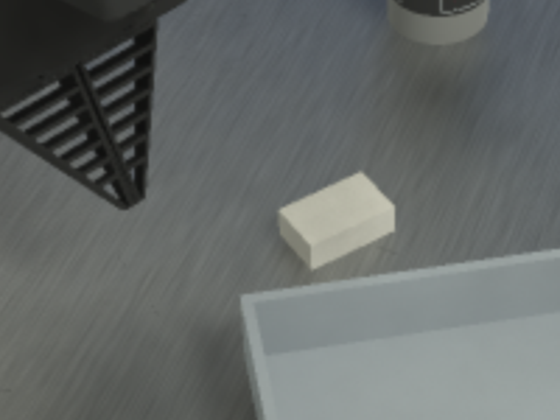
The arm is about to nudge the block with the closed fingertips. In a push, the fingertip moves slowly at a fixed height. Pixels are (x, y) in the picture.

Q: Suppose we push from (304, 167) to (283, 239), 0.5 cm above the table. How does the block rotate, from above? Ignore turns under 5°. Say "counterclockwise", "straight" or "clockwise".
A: counterclockwise
